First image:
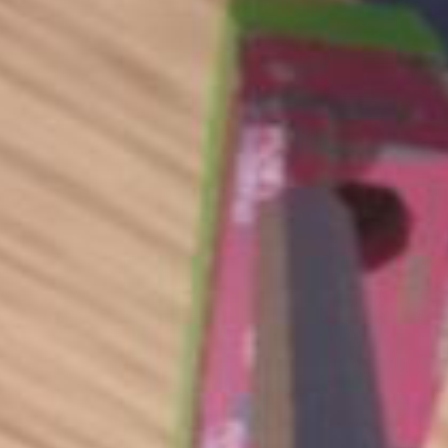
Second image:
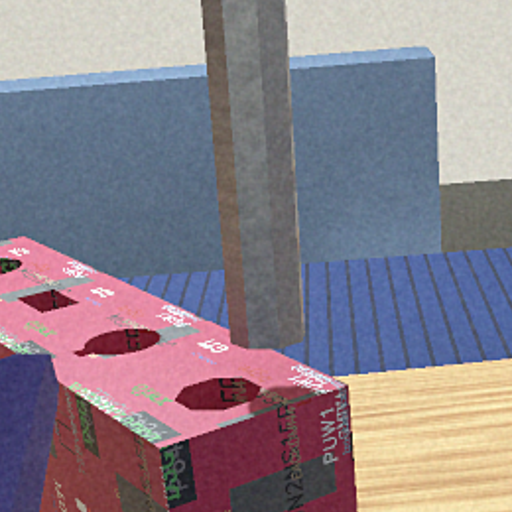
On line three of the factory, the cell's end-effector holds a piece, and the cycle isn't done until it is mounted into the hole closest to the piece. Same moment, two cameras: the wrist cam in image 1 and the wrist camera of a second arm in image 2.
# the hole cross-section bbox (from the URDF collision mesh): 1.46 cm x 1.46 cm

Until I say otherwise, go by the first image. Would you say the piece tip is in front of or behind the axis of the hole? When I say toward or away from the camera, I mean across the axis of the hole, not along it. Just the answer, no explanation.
in front

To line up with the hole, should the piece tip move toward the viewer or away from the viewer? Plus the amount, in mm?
6.1 mm away
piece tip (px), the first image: (302, 227)
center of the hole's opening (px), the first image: (361, 227)
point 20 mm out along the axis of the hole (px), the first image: (380, 295)
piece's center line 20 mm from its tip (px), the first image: (307, 300)
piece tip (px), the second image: (267, 337)
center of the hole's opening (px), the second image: (218, 393)
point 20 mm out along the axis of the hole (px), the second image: (204, 284)
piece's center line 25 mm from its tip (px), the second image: (257, 195)
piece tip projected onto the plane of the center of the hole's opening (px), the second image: (272, 383)
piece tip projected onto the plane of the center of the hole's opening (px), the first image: (297, 201)

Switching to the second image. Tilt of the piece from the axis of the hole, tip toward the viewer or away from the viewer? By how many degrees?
1° toward

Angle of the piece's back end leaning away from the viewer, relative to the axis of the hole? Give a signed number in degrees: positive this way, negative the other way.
1

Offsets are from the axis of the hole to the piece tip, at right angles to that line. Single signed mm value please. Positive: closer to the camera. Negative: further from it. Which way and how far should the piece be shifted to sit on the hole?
2.2
